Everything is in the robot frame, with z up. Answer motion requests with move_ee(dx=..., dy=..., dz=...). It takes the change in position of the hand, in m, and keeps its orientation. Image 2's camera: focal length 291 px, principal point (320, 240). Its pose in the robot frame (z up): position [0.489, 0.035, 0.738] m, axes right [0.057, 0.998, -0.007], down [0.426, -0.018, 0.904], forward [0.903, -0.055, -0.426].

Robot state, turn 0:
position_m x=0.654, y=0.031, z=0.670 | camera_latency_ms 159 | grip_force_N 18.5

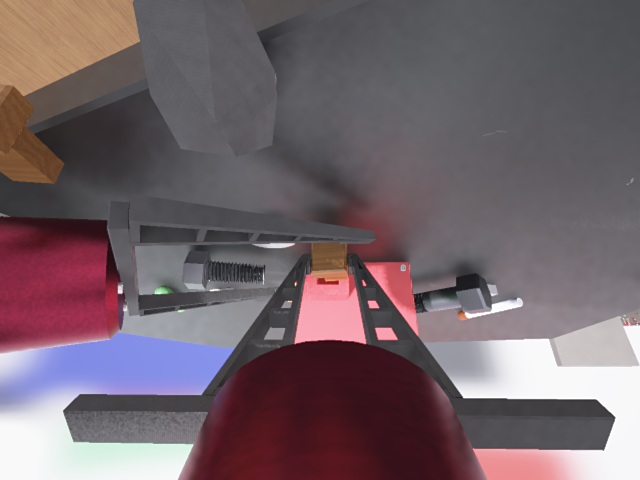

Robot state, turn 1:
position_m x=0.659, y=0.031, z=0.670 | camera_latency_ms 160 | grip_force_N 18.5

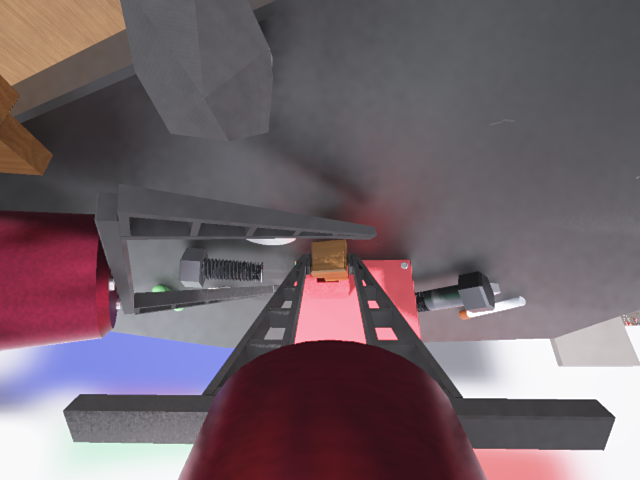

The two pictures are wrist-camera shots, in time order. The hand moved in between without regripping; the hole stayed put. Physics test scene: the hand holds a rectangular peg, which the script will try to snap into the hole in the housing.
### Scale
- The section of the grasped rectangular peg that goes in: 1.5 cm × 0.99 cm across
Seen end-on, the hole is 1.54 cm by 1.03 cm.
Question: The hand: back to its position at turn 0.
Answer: move_ee(dx=-0.005, dy=0.000, dz=0.000)
